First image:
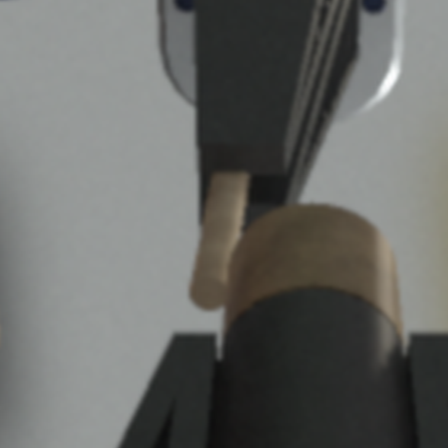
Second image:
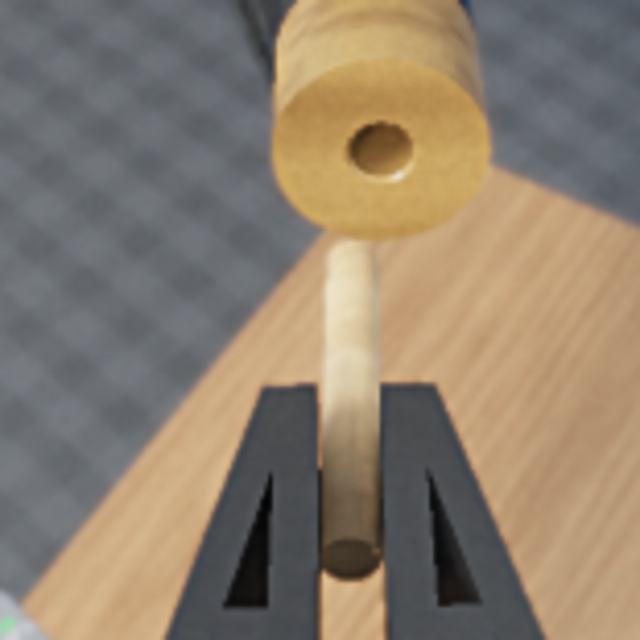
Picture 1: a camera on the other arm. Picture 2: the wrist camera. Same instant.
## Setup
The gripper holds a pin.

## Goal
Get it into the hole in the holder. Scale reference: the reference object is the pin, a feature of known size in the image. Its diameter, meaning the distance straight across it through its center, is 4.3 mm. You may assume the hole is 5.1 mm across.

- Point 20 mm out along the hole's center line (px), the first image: [312, 184]
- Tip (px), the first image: [208, 294]
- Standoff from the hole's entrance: 0.2 mm
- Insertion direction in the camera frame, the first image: [0.00, 0.62, -0.78]
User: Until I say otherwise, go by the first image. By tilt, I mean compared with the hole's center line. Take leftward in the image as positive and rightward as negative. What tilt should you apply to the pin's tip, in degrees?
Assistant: -2°
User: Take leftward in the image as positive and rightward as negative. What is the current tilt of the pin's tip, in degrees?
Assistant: 2°
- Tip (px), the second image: [353, 262]
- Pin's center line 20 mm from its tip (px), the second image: [351, 419]
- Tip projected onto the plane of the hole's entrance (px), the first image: [208, 295]
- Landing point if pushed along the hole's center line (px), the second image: [353, 260]
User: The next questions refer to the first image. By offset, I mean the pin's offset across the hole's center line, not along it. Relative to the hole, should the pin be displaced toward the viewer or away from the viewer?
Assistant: Toward the viewer
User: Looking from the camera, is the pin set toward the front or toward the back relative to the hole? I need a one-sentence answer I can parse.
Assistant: It is set toward the back.
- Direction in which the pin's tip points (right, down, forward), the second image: [0.00, -0.66, 0.75]
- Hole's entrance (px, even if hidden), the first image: [312, 276]
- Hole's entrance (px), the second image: [381, 152]
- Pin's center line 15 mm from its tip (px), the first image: [221, 224]
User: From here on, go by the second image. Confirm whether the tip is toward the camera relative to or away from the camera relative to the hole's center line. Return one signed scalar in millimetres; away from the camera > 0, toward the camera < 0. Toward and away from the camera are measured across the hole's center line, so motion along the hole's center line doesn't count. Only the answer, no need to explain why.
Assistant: 10.6
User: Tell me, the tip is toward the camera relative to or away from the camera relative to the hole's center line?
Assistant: Away
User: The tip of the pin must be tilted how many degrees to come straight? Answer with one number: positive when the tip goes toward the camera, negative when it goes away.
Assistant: +2°
